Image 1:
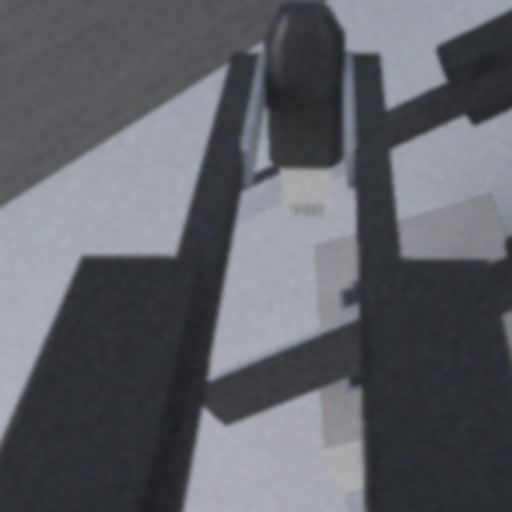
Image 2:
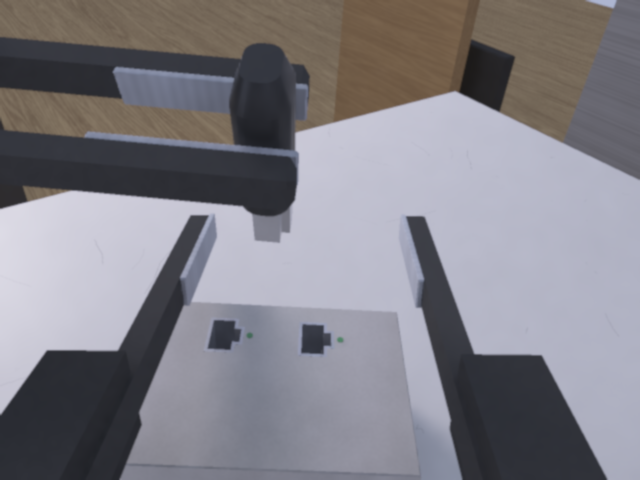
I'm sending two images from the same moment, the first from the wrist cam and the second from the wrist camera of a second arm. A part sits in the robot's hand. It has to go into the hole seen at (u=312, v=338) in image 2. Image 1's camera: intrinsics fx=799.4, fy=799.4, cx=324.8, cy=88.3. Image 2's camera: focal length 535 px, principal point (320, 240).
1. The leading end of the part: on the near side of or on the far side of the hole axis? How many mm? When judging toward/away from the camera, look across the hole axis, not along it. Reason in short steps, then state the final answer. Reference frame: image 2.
Image 2: tip at (270, 223), hole at (312, 338)
Image 1: tip at (307, 208), hole at (363, 293)
Let g be the gap along the axis, d the offset away from image 2's camera, and s the offset to the right in image 2
s ≈ -13.5 mm
In image 2 it looks 28.8 mm out along the axis: 0.67 g + 0.74 d + 0.04 s = 28.8
In image 1 it looks -4.4 mm across the axis (right is positive): -0.98 d + 0.18 s = -4.4
Solving: g = 41.6 mm, d = 2.0 mm
Answer: Far side, 2.0 mm
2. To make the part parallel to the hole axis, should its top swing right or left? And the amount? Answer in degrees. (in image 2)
Right, 1°
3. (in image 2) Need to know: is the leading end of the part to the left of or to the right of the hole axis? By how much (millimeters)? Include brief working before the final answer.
Tip at (270, 223), hole at (312, 338)
Gap along the axis ≈ 41.8 mm
Pushed straight in, it lands at (269, 332)
Its miss has a component of 43.5 px left
Scale that way ≈ 3.23 px/mm
Offset = 43.5 / 3.23 = 13.5 mm
Answer: Left, 13.5 mm
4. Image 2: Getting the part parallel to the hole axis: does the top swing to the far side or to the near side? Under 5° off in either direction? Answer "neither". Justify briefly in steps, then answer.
If it were straight, the part would be seen about 54° from end-on
It's seen about 35° from end-on
Its top leans 54 - 35 = 19° to the near side, so its tip points to the far side
Answer: Far side
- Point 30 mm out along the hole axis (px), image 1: (328, 210)
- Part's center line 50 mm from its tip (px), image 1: (304, 16)
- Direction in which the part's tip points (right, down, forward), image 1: [0.00, 0.88, 0.47]
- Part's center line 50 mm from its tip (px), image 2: (262, 69)
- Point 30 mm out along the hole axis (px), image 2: (318, 265)
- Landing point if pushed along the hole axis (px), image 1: (360, 330)
